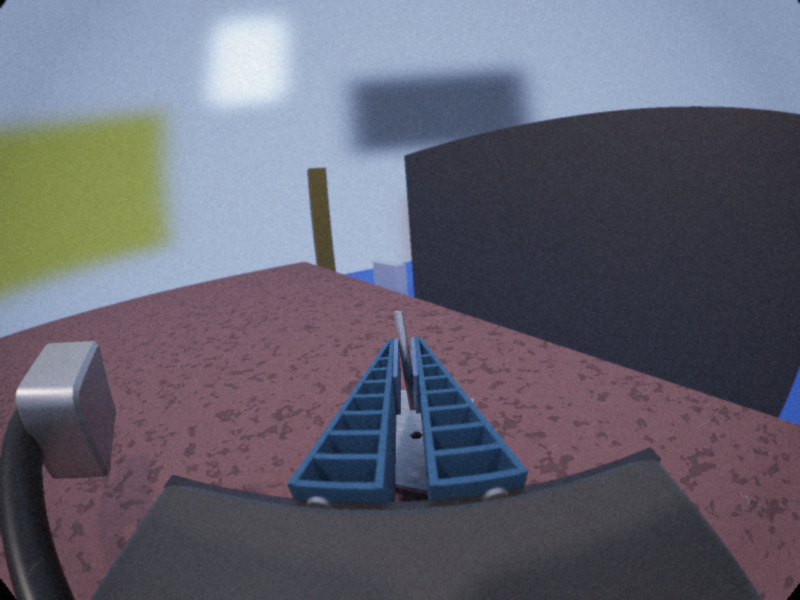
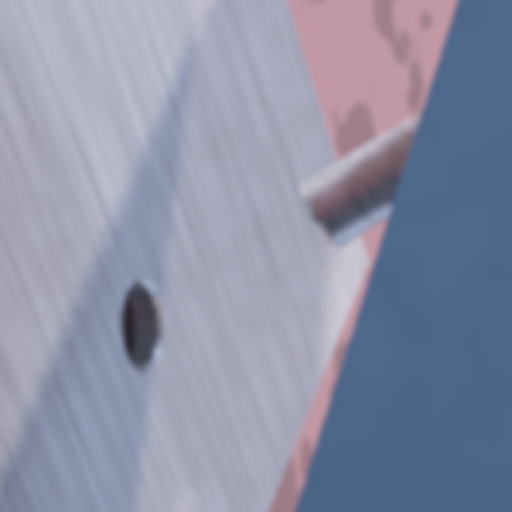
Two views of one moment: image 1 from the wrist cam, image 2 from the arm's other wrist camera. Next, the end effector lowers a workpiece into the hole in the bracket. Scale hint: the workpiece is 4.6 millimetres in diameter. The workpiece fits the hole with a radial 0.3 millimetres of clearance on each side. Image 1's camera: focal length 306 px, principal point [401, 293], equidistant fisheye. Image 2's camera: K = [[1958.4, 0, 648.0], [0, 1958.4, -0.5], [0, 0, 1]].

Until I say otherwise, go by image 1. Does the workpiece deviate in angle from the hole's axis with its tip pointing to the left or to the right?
Right

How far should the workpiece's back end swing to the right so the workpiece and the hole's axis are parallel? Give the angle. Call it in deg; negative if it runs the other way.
5

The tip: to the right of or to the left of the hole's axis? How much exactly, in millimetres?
0.2 mm left

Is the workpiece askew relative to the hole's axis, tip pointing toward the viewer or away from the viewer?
Toward

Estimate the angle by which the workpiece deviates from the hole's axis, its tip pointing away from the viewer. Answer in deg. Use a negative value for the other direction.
-30

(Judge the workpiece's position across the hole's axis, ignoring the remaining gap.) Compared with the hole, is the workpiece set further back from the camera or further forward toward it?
Further back

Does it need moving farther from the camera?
No.
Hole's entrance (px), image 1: [416, 435]
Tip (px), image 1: [414, 409]
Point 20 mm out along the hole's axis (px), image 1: [414, 400]
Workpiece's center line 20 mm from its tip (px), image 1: [407, 367]
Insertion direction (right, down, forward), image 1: [0.07, 0.96, 0.27]
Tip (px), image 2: [317, 218]
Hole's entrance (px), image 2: [143, 325]
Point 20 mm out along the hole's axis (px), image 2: [459, 302]
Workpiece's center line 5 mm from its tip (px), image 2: [386, 175]
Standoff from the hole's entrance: 10.1 mm
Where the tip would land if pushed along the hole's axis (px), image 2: [164, 231]
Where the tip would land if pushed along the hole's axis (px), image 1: [415, 425]

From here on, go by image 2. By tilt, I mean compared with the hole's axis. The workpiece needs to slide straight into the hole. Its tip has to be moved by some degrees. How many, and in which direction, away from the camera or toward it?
13 degrees, away from the camera.

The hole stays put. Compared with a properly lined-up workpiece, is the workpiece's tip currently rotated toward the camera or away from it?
The tip is rotated 13° toward the camera.
